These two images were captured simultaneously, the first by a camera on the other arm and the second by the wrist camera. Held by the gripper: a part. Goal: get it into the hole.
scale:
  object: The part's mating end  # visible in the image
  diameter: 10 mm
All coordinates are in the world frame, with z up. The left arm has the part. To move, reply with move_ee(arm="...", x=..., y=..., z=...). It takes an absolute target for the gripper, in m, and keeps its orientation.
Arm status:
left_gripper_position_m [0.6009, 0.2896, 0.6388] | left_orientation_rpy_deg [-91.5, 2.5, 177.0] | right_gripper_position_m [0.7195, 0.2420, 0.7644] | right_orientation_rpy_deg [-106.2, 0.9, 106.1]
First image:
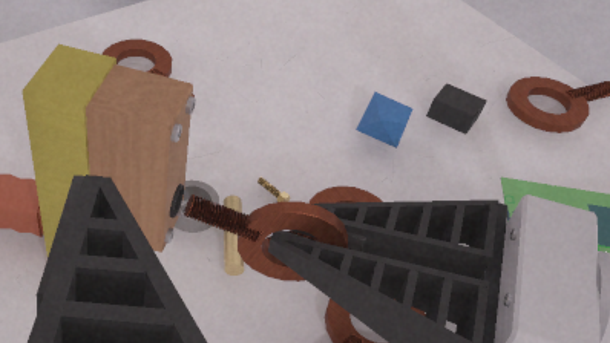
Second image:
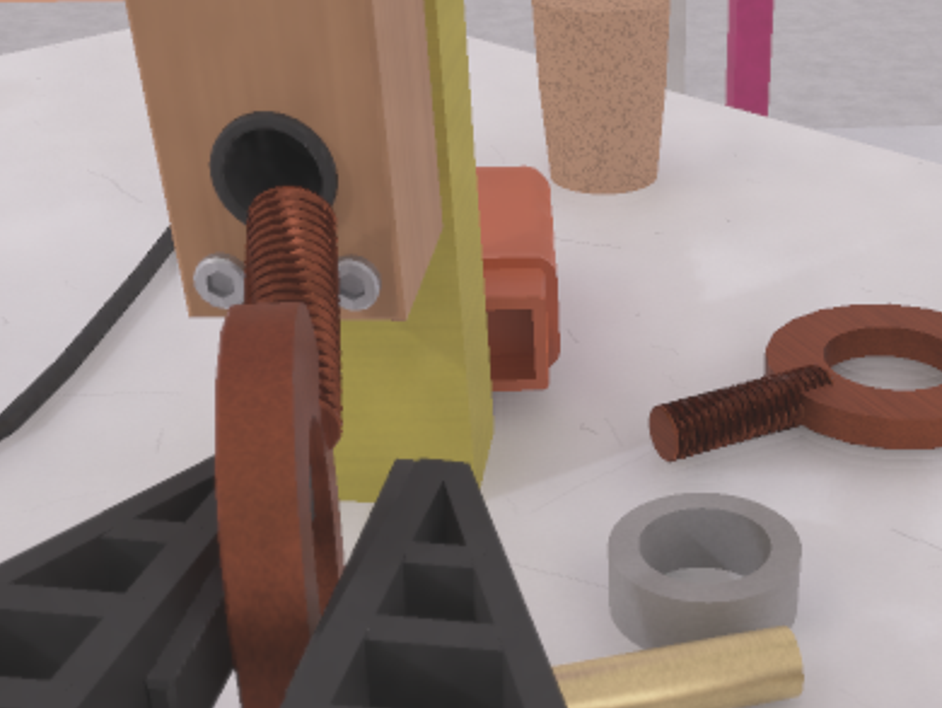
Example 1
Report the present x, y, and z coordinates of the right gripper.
[0.7195, 0.2420, 0.7644]
